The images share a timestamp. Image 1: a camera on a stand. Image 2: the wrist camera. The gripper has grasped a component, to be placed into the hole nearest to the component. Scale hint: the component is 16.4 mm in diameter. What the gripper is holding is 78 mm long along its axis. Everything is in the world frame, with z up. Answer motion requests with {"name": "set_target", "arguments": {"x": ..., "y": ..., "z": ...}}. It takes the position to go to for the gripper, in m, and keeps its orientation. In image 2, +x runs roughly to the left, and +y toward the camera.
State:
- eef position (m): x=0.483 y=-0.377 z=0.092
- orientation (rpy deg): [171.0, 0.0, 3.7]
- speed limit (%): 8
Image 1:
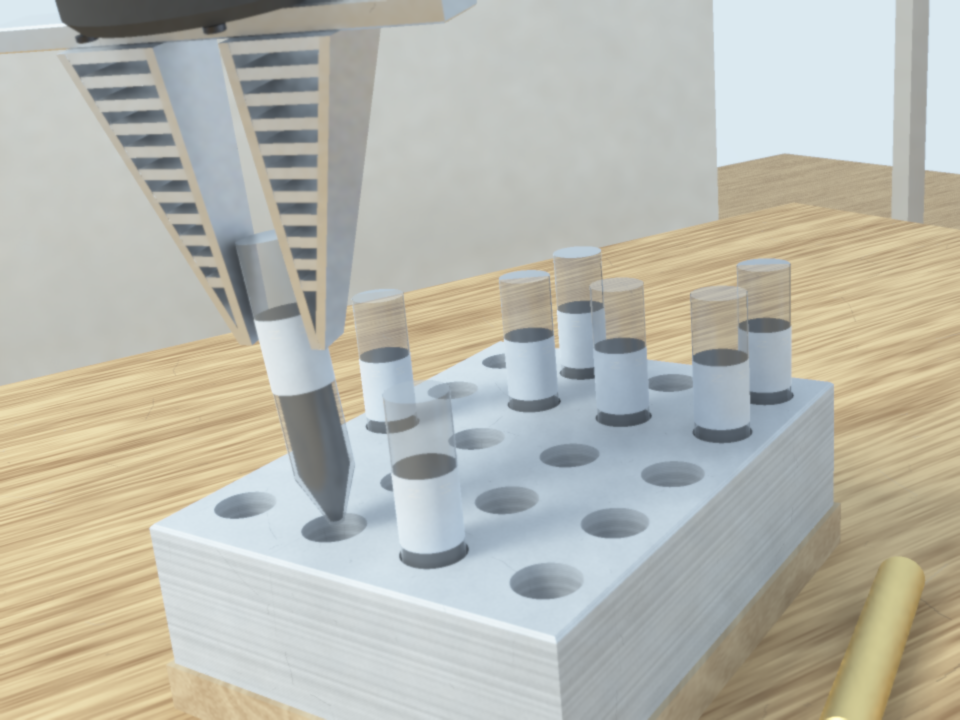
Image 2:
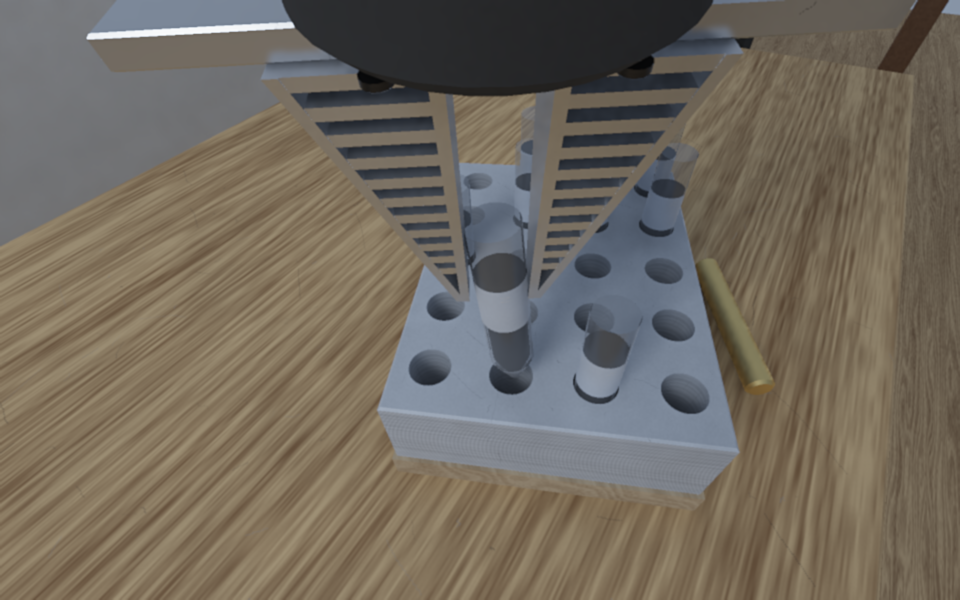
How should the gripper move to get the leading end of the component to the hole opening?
{"name": "set_target", "arguments": {"x": 0.484, "y": -0.377, "z": 0.090}}
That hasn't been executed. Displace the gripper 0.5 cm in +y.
{"name": "set_target", "arguments": {"x": 0.483, "y": -0.372, "z": 0.092}}
